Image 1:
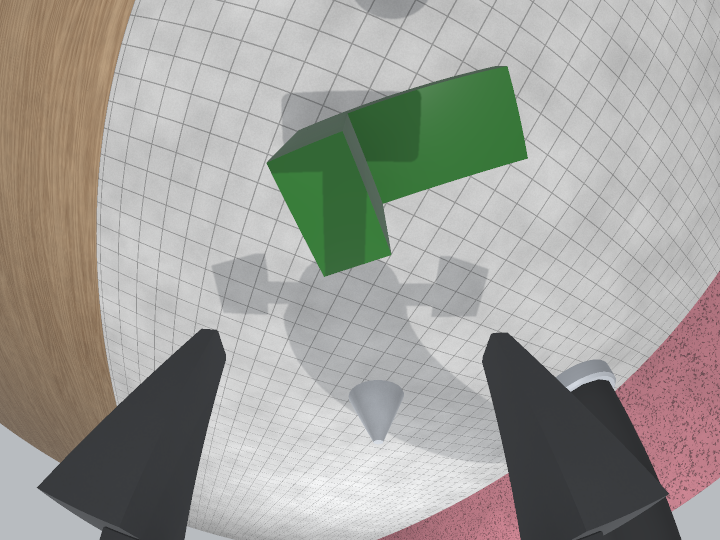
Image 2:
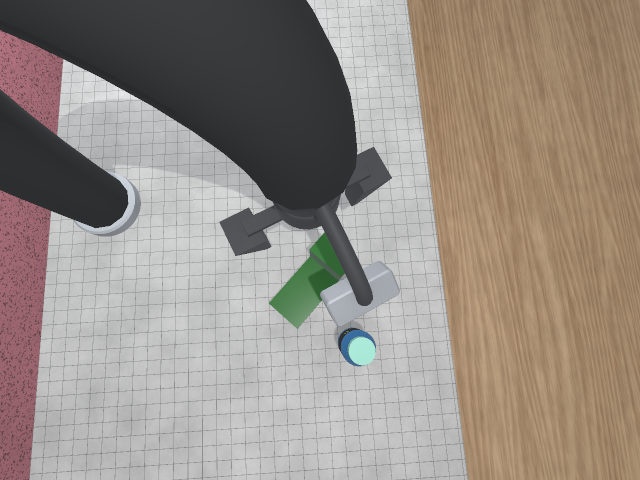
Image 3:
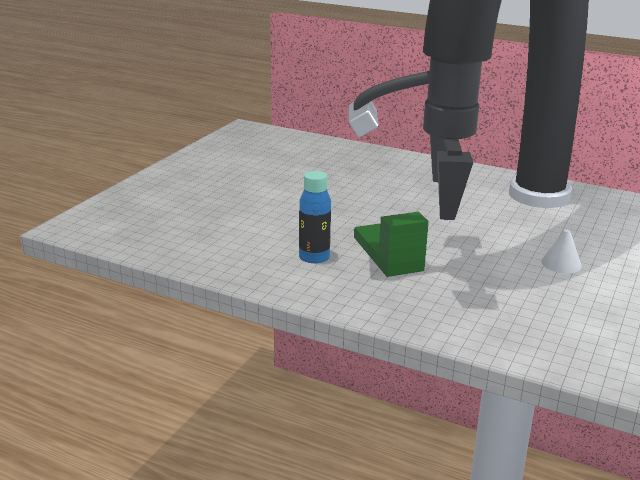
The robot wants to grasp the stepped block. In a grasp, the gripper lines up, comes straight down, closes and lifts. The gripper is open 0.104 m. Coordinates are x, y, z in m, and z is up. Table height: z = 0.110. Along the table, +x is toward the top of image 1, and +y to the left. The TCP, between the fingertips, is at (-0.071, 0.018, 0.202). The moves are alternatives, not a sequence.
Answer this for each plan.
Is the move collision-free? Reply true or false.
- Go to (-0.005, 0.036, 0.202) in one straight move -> true
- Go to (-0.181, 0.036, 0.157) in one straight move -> true
